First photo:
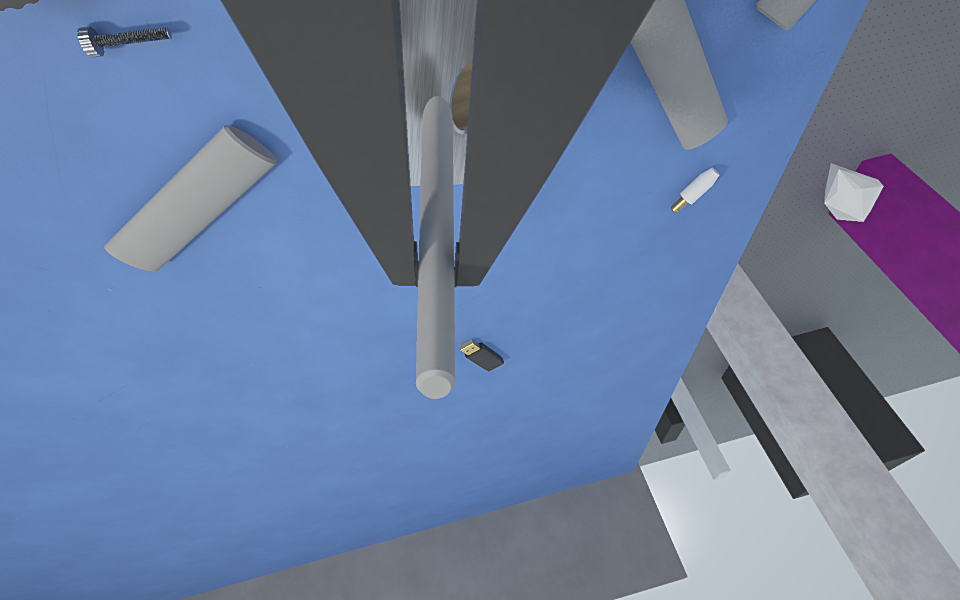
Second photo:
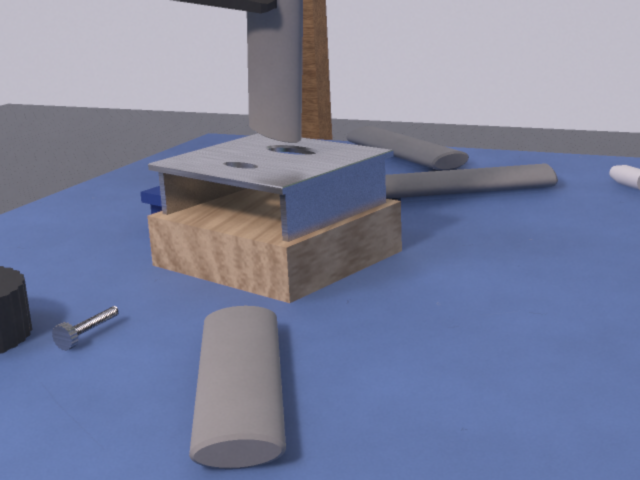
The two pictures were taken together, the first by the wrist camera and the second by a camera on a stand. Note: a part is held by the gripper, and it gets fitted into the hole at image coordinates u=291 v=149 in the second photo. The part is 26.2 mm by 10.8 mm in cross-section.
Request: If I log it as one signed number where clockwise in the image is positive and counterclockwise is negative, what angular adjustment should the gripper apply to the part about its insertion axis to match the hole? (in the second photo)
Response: 6°
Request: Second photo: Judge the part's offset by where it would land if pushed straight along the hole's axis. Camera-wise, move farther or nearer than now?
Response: Farther
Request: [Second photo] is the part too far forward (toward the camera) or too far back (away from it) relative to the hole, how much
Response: too far forward, 11.5 mm
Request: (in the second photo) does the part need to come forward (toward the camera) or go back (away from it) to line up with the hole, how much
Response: back, 11.5 mm
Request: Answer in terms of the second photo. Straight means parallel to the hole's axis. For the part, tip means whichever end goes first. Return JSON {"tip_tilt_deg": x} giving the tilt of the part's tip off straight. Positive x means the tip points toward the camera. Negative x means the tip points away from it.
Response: {"tip_tilt_deg": -17}
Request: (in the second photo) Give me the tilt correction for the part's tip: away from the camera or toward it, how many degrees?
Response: Toward the camera, 17°
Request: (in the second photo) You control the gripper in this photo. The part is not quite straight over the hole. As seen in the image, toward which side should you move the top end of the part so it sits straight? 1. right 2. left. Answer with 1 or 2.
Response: 2
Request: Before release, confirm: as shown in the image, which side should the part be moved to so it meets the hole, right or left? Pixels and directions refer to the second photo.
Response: Right
